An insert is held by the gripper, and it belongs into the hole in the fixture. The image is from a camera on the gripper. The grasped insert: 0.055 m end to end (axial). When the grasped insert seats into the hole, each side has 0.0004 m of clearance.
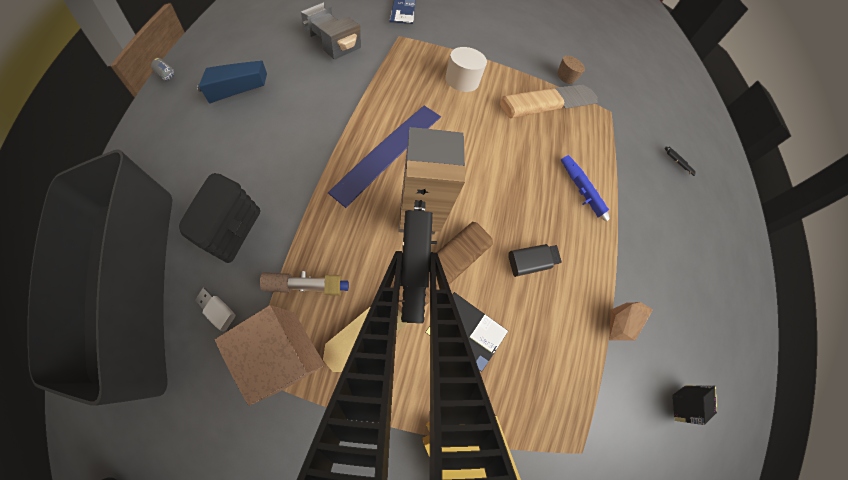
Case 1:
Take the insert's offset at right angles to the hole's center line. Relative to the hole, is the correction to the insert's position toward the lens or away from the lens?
Toward the lens
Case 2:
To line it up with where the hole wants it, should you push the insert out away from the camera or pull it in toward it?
Pull in
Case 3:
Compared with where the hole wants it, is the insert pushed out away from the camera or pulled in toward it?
Pushed out
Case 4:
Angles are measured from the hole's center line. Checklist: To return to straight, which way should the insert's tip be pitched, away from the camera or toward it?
The tip should be pitched 9° away from the camera.
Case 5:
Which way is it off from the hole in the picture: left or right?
Left
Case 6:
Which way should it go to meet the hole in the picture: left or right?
Right
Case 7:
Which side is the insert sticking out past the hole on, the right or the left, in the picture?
left
